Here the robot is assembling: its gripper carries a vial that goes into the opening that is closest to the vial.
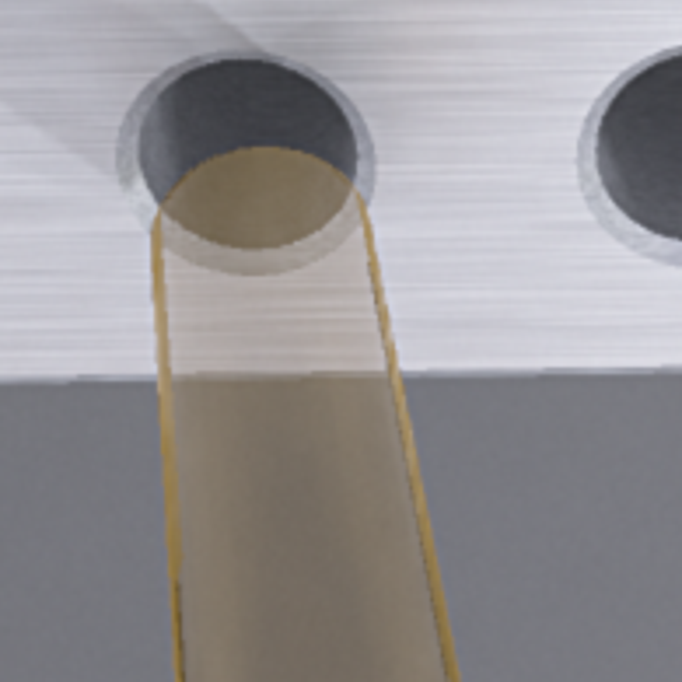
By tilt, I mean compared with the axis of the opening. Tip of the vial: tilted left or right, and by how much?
Left by 9°
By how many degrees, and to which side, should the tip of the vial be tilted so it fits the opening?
9° to the right
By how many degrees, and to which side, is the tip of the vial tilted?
9° to the left
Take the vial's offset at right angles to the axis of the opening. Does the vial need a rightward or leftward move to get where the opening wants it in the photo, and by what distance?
Leftward, 1 mm
